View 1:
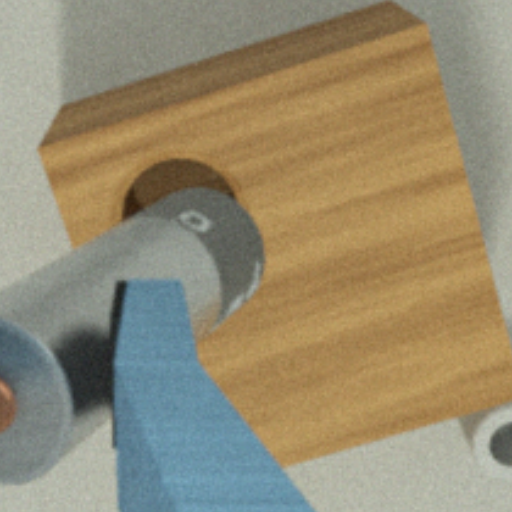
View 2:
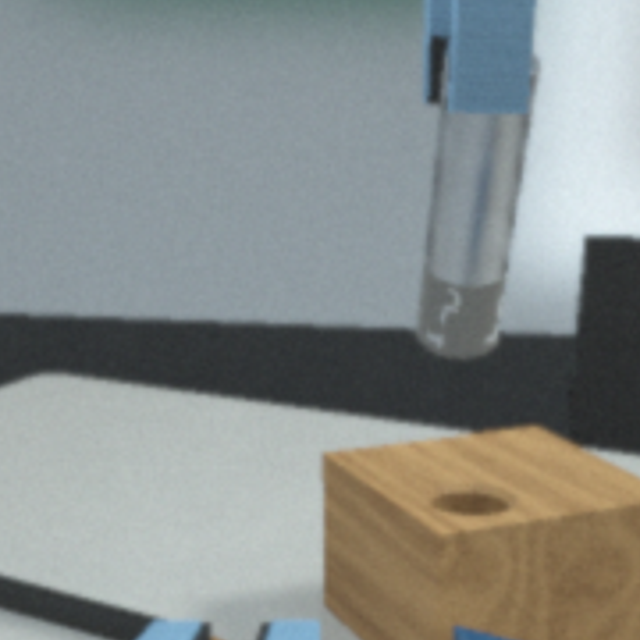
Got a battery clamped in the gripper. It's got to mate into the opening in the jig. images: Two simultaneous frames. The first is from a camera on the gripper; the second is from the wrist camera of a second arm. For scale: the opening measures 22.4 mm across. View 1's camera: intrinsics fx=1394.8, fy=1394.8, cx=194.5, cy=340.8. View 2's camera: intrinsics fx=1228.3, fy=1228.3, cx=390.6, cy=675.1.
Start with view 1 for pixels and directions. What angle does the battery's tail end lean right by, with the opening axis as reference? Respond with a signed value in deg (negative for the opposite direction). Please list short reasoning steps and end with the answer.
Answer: Tip at (203, 252)
50 mm back along its center line: (65, 348)
If it were straight, that would be at (205, 356)
The difference has a component of 141.0 px left
At about 7.93 px/mm, that's 141.0 / 7.93 = 17.8 mm
Its tail end leans asin(17.8 / 50) = 21° that way, so its tip points right
So: -21
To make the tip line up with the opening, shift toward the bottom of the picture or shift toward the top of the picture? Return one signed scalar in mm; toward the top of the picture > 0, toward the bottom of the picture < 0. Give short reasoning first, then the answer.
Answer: Tip at (203, 252), opening at (180, 218)
Gap along the axis ≈ 43.2 mm
Pushed straight in, it lands at (202, 192)
Its miss has a component of 25.9 px toward the top of the picture
Scale that way ≈ 5.18 px/mm
Offset = 25.9 / 5.18 = 5.0 mm
So: -5.0
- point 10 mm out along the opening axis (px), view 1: (179, 231)
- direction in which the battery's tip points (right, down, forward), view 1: [0.36, -0.30, 0.88]
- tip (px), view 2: (456, 336)
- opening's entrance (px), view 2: (469, 498)
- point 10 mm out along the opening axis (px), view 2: (471, 463)
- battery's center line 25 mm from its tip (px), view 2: (468, 247)
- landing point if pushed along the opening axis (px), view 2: (449, 494)
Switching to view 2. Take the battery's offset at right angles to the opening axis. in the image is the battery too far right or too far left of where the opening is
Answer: too far left
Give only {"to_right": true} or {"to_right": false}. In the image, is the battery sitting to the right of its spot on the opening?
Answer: {"to_right": false}
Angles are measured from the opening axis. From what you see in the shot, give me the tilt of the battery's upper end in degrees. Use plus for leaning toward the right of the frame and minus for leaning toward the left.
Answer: 4°
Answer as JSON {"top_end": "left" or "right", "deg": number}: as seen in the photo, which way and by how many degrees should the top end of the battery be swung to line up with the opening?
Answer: {"top_end": "left", "deg": 4}
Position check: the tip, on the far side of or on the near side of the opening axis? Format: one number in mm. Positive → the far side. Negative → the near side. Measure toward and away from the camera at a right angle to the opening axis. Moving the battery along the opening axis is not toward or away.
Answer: 3.0
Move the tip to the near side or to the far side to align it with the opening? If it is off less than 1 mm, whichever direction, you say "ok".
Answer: near side
